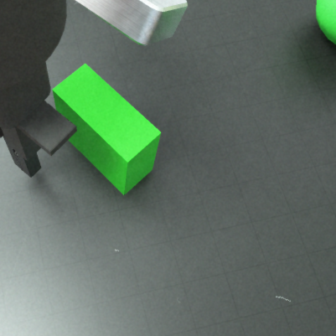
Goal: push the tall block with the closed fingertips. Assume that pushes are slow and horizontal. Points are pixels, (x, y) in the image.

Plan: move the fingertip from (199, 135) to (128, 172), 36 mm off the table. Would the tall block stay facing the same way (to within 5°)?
No.
